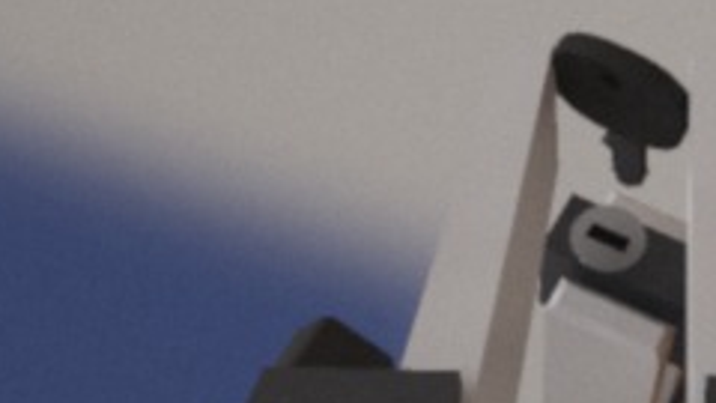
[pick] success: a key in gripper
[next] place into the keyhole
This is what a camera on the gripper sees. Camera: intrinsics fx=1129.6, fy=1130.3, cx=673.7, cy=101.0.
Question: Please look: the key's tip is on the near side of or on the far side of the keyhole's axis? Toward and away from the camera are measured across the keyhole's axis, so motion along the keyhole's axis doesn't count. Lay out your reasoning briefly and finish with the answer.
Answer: Tip at [626, 178], keyhole at [608, 237]
Gap along the axis ≈ 10.3 mm
Pushed straight in, it lands at [621, 210]
Its miss has a component of 28.9 px to the far side
Scale that way ≈ 5.06 px/mm
Offset = 28.9 / 5.06 = 5.7 mm
=> Far side
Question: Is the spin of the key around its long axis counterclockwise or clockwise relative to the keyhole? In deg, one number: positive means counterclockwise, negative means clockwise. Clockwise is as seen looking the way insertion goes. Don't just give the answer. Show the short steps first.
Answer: Across its tip, its midline runs from [621, 175] to [632, 181]
Matched to the keyhole, that would run from [620, 176] to [632, 180]
So it's rolled about 2° clockwise
=> -2
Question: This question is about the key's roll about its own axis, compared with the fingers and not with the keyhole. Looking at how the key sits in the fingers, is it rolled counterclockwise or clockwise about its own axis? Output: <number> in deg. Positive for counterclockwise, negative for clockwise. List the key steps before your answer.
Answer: Across its tip, its midline runs from [621, 175] to [632, 181]
Square in the fingers, that would run from [620, 178] to [632, 178]
So it's rolled about 26° clockwise
=> -26
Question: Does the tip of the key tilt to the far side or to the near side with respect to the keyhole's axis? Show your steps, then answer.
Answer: Tip at [626, 178]
30 mm back along its center line: [620, 97]
If it were straight, that would be at [642, 67]
The difference has a component of 29.8 px to the near side
At about 5.53 px/mm, that's 29.8 / 5.53 = 5.4 mm
Its rear end leans asin(5.4 / 30) = 10° that way, so its tip points to the far side
=> Far side
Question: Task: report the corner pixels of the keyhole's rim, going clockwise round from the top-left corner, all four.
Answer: [592, 221], [631, 239], [624, 253], [584, 235]
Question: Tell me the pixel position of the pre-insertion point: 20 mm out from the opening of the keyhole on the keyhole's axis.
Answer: [616, 174]
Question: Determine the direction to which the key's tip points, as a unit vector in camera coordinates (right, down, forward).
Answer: [-0.01, 0.45, 0.90]
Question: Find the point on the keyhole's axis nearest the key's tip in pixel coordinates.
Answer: [612, 206]
